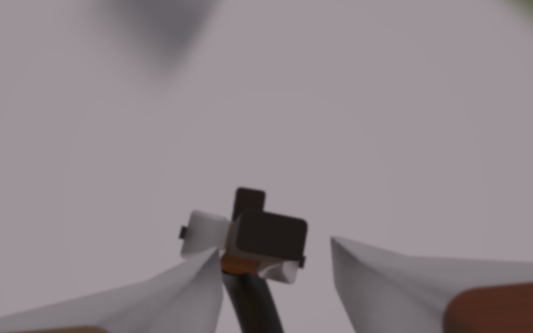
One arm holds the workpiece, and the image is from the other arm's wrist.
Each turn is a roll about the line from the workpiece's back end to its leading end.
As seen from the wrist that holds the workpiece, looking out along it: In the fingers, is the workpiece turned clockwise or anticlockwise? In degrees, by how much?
clockwise, 3 deg

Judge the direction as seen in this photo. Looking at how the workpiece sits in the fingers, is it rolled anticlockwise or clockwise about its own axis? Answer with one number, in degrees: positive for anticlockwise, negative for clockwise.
3

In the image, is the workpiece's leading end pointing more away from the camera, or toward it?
toward
